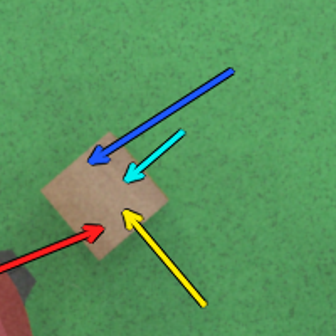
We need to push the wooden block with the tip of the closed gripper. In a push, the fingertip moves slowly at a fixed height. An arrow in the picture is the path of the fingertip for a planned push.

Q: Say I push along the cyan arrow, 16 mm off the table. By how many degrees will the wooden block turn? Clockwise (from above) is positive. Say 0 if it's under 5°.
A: 0
